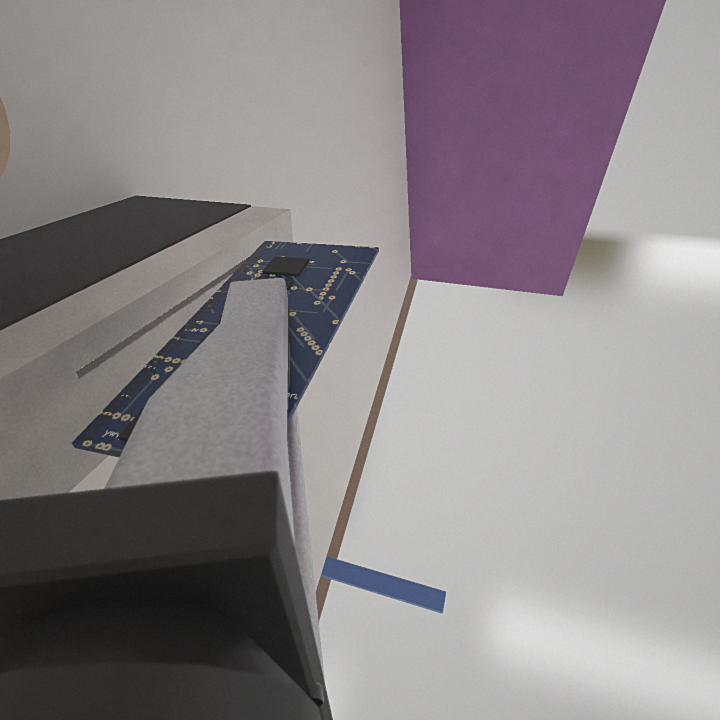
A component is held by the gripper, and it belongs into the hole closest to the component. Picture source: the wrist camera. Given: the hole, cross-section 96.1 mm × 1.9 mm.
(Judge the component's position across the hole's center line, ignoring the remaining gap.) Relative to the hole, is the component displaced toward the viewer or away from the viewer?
Toward the viewer
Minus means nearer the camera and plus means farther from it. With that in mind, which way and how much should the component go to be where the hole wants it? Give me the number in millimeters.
+12 mm
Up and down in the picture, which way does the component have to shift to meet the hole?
Up
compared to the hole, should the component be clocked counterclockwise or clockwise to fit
clockwise
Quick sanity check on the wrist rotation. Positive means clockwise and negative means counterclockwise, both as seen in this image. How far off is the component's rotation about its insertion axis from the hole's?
-8.1°
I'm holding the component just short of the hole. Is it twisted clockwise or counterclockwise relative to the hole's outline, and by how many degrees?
Counterclockwise, 8.1 degrees.
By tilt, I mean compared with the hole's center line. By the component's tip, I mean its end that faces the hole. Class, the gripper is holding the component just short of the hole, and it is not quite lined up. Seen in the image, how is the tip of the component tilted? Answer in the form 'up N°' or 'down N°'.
down 2.4°
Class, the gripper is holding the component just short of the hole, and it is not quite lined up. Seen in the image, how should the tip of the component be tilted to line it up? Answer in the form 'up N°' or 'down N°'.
up 2.4°
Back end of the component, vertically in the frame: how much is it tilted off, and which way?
2.4°, up
